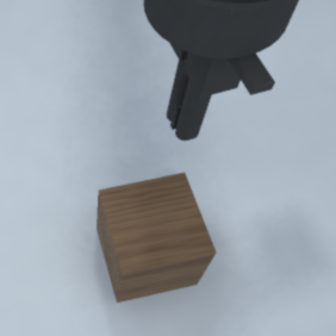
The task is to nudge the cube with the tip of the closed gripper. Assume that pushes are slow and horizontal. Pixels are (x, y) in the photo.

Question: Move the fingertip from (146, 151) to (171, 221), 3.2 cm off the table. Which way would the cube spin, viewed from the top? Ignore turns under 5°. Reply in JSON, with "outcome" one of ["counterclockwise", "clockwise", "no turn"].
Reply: {"outcome": "clockwise"}

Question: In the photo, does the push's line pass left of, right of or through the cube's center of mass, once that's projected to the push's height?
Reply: Right of it
